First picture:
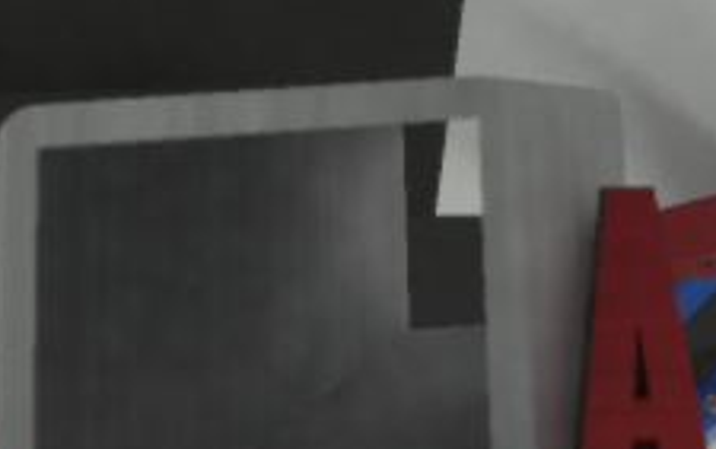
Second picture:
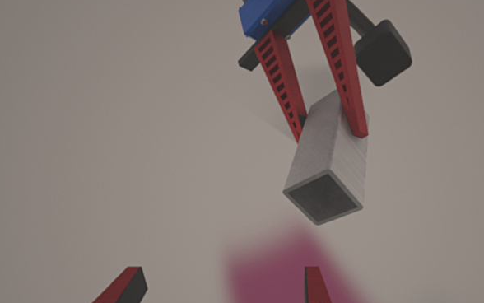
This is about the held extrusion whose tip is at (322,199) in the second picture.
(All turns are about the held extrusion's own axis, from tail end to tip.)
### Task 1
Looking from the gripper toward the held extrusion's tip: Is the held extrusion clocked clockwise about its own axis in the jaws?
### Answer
no
